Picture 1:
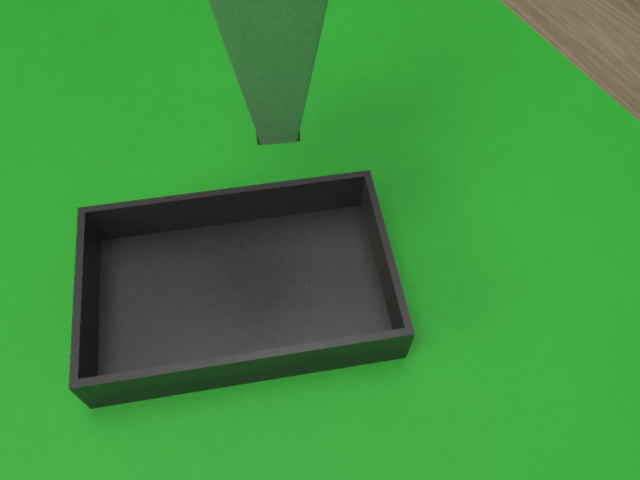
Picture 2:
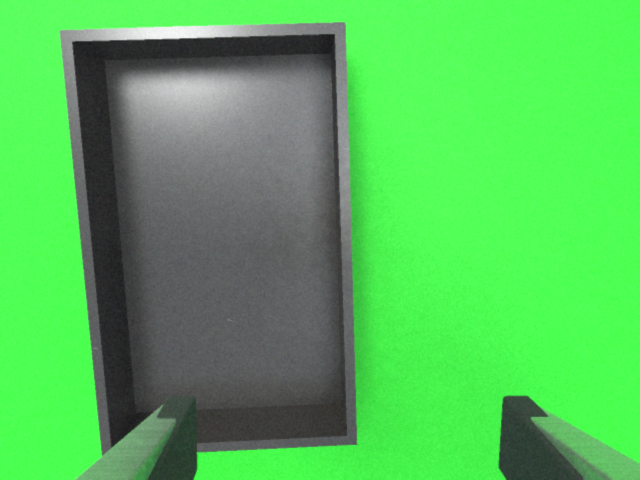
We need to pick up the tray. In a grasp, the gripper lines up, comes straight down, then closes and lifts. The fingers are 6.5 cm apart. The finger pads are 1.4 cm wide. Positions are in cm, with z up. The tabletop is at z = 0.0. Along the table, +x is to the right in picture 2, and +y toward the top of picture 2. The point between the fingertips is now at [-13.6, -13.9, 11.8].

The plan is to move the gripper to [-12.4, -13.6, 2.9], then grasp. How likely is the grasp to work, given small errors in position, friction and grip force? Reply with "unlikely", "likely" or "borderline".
borderline

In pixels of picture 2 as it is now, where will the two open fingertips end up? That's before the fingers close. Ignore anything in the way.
[276, 305] and [439, 306]
